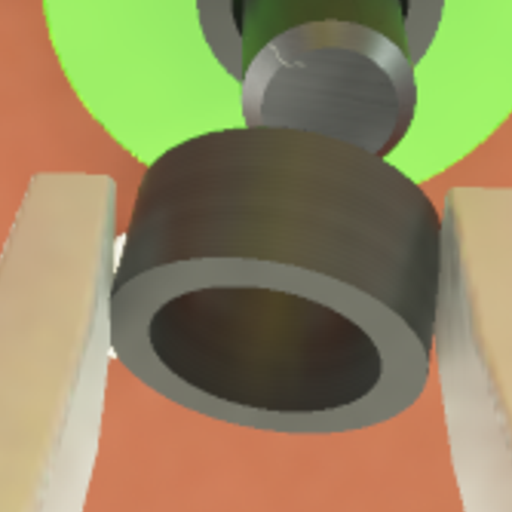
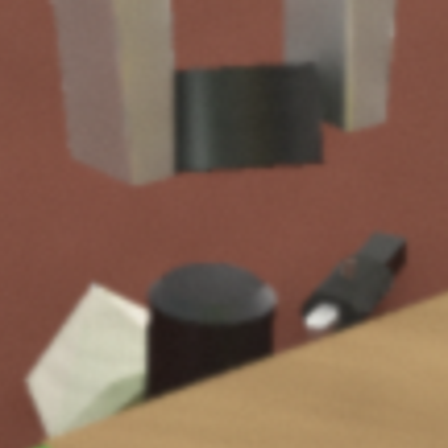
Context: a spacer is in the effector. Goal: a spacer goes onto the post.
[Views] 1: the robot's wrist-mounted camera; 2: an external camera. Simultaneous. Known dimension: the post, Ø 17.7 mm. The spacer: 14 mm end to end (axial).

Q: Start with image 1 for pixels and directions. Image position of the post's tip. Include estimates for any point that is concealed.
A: (329,109)
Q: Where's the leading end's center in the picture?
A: (288,223)
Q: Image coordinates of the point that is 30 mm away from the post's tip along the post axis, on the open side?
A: (344,279)
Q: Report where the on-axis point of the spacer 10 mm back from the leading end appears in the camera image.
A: (271,313)
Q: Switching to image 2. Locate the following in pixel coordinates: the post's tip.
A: (212,282)
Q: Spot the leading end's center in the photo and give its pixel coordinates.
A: (221,170)
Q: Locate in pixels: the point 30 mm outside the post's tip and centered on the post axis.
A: (222,82)
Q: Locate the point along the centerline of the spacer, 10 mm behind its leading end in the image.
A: (215,98)
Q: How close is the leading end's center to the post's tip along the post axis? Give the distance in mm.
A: 14.4 mm
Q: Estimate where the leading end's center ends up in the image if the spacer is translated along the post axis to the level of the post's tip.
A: (216,265)
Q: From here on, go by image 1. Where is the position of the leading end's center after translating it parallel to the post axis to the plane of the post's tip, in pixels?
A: (286,147)
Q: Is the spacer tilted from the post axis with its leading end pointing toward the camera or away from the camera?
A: Toward
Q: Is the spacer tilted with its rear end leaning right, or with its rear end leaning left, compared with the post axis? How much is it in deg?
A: Left, 11 degrees
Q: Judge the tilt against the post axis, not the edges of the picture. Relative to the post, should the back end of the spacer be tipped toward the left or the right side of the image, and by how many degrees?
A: Toward the right side, 11 degrees
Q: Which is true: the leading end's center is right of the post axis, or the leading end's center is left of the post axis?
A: Left
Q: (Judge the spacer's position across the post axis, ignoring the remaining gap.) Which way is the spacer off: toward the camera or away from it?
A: Away from the camera, 4.0 mm.
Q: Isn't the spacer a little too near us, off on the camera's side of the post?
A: No
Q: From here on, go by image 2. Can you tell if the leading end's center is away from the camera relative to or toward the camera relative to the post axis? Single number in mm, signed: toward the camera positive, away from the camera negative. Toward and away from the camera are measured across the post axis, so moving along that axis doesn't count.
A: -6.1
